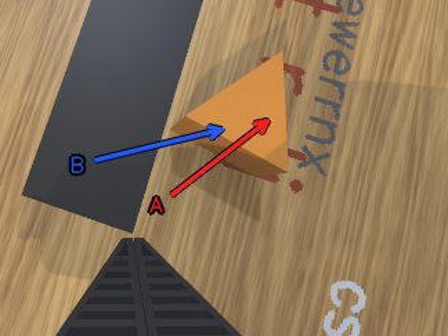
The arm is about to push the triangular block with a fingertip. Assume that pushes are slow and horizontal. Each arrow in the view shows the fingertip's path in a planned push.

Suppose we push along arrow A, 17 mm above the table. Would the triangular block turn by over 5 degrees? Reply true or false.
true
